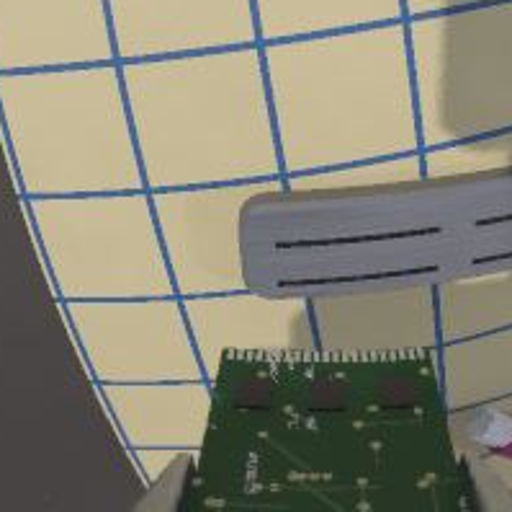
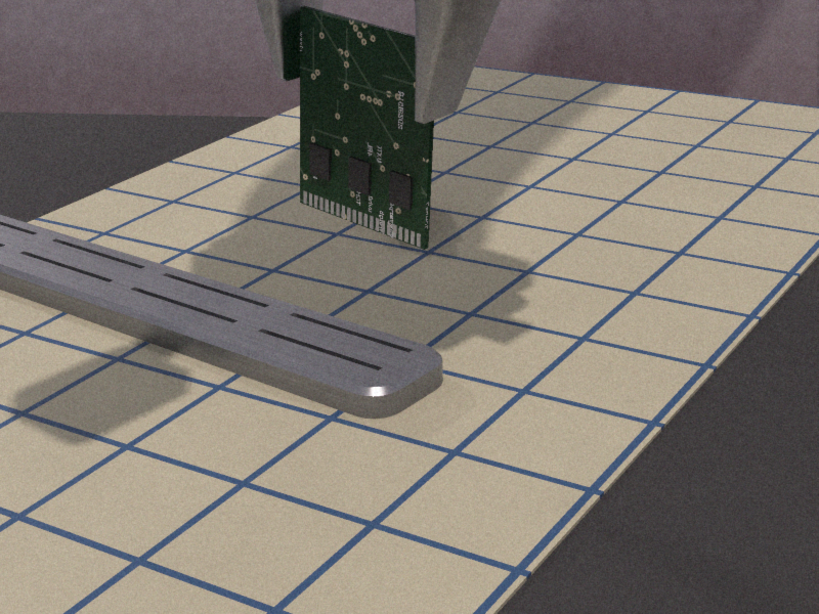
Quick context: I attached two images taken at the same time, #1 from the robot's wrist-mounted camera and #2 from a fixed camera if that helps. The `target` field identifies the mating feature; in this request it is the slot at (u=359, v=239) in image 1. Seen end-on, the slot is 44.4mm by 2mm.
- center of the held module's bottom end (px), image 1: x=325, y=353
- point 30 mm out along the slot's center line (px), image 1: x=378, y=306
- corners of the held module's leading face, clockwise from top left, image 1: x=224, y=347, x=427, y=346, x=426, y=351, x=224, y=351
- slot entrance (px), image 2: x=318, y=348
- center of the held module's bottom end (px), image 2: x=362, y=225
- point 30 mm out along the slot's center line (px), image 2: x=311, y=248
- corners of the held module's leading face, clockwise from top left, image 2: x=300, y=203, x=304, y=201, x=427, y=248, x=423, y=249
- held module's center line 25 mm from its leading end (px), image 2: x=364, y=135
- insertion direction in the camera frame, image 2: [0.03, 0.91, 0.41]
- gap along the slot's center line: 37.1 mm
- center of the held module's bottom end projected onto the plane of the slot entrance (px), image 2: x=368, y=351
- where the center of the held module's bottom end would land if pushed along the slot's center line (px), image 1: x=313, y=262
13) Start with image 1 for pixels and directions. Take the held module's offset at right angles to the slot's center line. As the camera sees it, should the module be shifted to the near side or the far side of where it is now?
the near side
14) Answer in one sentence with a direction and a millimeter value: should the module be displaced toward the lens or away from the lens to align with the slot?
It should be displaced 4.8 mm toward the lens.
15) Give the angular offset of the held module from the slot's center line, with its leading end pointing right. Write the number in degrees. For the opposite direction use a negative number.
4.7
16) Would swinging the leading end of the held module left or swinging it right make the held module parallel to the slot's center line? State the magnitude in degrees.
4.7° left
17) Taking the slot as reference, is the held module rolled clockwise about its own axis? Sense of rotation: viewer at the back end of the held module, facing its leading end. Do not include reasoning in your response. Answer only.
yes
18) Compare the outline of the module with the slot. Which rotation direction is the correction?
Counterclockwise
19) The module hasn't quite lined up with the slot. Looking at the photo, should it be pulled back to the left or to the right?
It should be pulled back to the right.
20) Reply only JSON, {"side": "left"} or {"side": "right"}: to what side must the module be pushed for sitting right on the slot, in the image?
{"side": "right"}
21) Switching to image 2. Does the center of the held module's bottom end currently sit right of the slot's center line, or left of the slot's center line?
right
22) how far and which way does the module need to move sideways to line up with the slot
13.7 mm left
